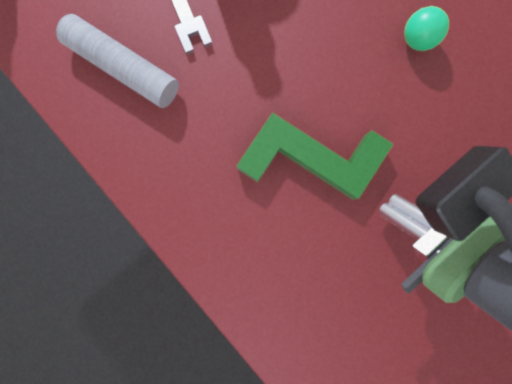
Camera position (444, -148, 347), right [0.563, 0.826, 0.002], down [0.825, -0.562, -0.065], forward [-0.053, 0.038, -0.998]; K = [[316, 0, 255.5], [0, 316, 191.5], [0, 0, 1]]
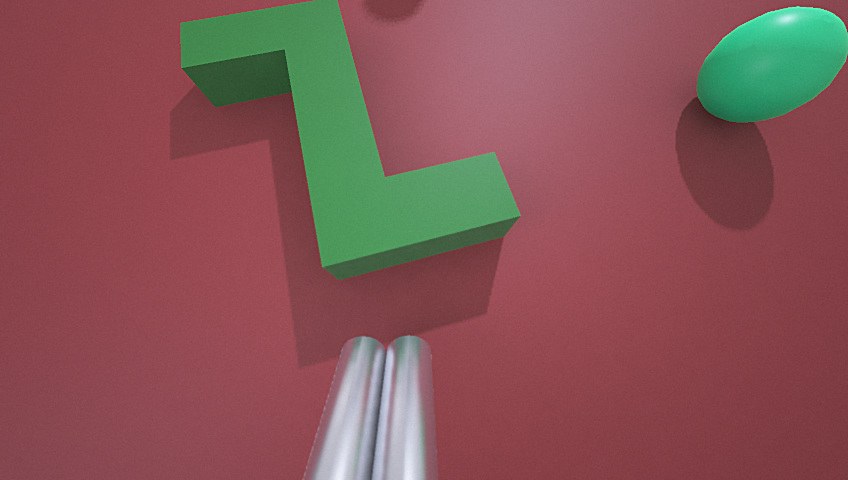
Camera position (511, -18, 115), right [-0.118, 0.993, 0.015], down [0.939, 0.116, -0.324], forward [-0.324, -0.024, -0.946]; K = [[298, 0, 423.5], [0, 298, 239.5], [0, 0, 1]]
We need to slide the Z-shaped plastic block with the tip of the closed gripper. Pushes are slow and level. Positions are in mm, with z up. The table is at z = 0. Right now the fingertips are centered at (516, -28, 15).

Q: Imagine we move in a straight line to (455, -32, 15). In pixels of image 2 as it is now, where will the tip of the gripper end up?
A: (402, 183)

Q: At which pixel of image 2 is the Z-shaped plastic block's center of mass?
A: (337, 126)

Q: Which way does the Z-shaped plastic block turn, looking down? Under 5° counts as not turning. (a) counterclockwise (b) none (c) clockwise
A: a
